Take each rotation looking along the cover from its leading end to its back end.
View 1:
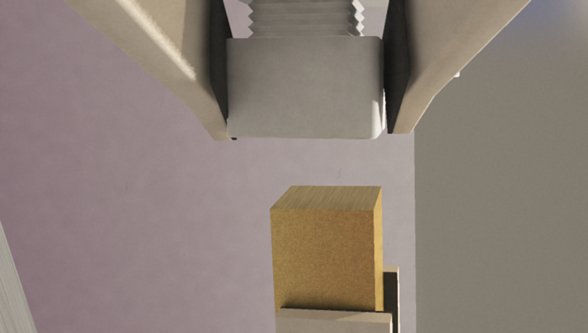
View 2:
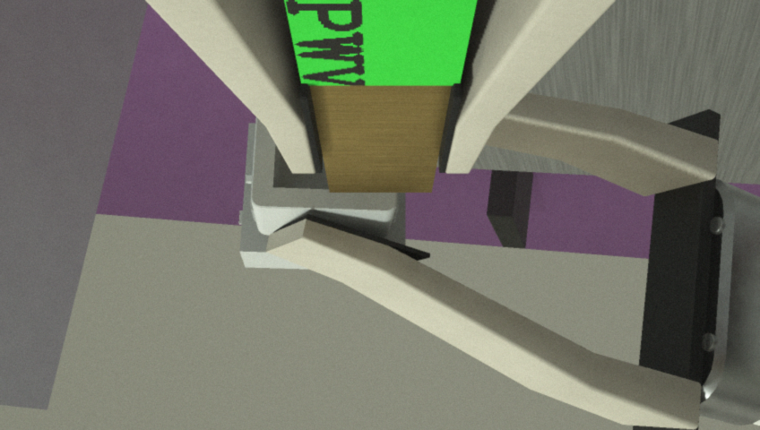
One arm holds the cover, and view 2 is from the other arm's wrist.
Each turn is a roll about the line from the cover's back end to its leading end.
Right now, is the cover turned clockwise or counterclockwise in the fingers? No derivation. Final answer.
counterclockwise
